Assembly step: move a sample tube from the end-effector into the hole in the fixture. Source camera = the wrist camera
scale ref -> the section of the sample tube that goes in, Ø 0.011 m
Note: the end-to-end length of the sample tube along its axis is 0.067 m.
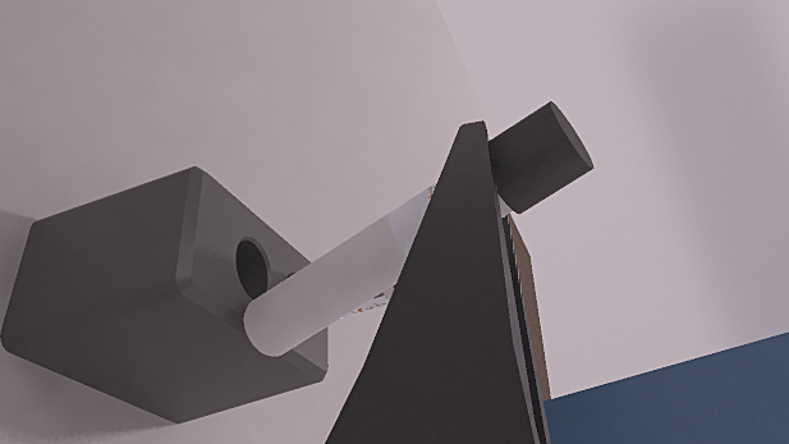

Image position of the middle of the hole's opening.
[254, 268]
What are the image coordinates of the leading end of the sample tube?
[263, 329]
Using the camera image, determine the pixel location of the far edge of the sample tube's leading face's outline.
[278, 323]
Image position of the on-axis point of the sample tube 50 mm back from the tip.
[490, 186]
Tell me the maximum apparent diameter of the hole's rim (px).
61 px
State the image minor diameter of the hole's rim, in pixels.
30 px
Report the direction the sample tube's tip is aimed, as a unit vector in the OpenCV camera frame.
[-0.82, 0.54, 0.17]
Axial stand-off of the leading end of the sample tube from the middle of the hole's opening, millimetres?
1.6 mm
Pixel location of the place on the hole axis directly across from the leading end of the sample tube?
[261, 266]
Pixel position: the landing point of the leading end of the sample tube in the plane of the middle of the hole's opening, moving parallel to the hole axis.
[255, 332]
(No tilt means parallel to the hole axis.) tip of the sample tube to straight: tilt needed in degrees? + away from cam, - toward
-5°
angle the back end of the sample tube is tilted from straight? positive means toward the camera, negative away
+5°
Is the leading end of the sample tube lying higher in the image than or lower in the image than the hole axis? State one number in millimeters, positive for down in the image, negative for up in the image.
11.1
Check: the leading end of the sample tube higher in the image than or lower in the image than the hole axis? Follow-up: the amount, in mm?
lower, 11.1 mm
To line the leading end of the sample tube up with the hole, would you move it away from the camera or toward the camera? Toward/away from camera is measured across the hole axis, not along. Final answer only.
away
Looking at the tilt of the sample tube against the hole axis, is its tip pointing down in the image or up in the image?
down
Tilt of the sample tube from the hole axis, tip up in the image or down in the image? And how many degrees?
down, 14 degrees
